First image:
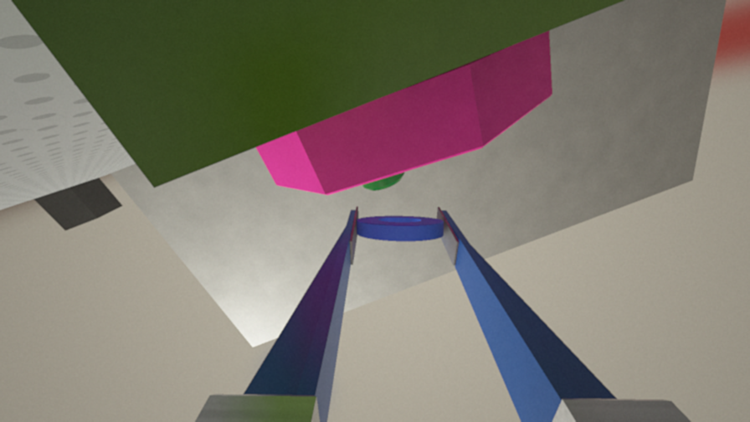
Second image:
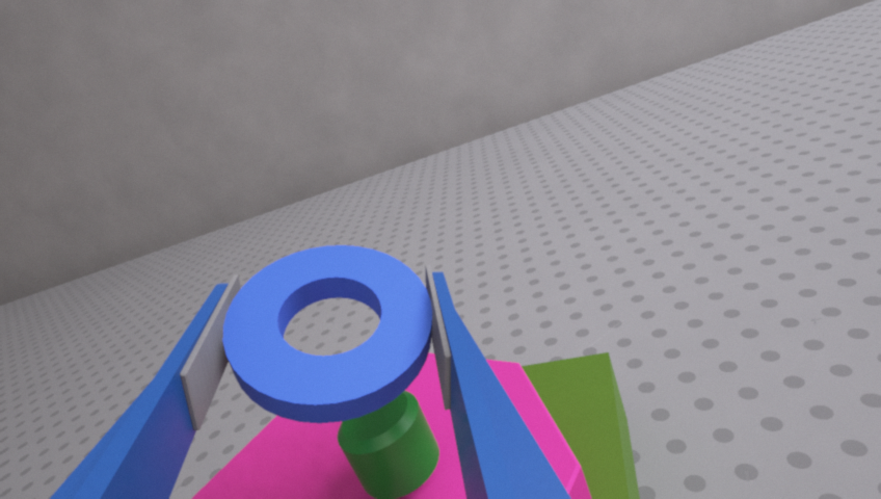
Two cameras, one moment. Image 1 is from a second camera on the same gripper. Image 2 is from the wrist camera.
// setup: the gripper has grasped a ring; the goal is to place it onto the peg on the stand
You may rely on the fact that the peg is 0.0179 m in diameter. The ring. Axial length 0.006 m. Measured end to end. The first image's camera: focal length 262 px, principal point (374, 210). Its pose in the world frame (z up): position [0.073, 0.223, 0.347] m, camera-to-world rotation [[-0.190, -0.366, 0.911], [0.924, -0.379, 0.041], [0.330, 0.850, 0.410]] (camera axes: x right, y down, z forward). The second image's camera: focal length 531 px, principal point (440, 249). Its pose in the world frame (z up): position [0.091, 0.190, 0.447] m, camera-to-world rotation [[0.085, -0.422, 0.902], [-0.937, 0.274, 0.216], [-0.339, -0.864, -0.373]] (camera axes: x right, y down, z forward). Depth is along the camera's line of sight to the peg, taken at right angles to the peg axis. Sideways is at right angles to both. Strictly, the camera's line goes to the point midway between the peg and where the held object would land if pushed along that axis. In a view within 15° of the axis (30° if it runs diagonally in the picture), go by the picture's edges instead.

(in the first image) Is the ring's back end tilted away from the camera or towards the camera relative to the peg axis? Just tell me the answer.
towards
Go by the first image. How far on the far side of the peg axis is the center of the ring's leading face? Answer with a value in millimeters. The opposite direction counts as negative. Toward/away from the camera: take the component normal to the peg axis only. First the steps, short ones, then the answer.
The first image: leading end at (399, 219), peg at (384, 182)
The second image: leading end at (333, 334), peg at (374, 413)
Let g be the gap along the axis, d the offset away from the first image's camera, and s the offset to the right in the first image
s ≈ 0.7 mm
In the first image it looks 17.7 mm out along the axis: 0.94 g - 0.33 d = 17.7
In the second image it looks 16.8 mm out along the axis: 0.82 g + 0.53 d + 0.21 s = 16.8
Solving: g = 19.4 mm, d = 1.5 mm
Answer: 1.5
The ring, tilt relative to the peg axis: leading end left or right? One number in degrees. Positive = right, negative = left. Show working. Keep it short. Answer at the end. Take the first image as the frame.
Leading end at (399, 219)
10 mm back along its center line: (399, 242)
If it were straight, that would be at (405, 237)
The difference has a component of 7.6 px left
At about 2.22 px/mm, that's 7.6 / 2.22 = 3.4 mm
Its back end leans asin(3.4 / 10) = 20° that way, so its leading end points right
Answer: 20
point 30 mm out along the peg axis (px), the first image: (405, 241)
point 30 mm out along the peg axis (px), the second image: (311, 290)
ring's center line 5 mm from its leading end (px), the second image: (330, 317)
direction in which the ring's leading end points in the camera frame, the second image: [-0.03, 0.74, 0.67]
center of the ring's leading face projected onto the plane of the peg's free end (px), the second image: (372, 409)
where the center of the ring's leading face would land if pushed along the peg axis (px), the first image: (385, 180)
